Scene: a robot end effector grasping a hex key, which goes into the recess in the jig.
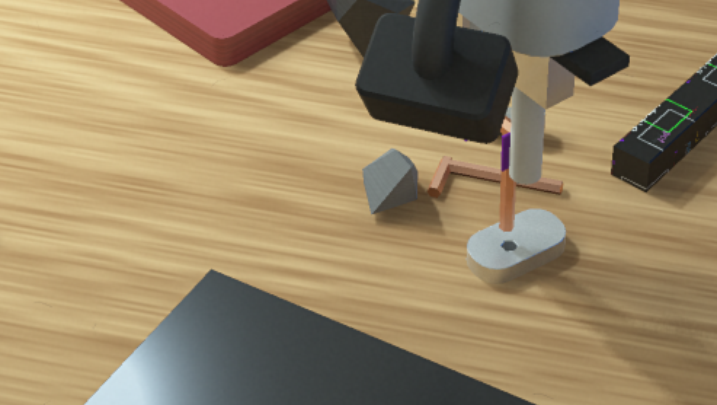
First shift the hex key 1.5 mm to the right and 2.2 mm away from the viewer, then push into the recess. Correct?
No. That move goes the wrong way. Turn the hex key 5° clockwise, as seen from its top. Shift the hex key 1.5 mm to the right and 2.2 mm toward the viewer. Then guide it straight in.
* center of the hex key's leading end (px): (506, 227)
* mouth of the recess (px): (509, 245)
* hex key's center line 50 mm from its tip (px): (510, 139)
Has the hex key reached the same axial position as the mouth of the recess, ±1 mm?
no
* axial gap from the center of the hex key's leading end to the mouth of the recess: 8.3 mm
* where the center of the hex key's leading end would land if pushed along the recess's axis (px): (506, 241)
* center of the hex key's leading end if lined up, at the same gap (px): (510, 231)
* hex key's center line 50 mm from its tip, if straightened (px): (509, 139)
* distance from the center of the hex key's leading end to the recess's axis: 2.7 mm
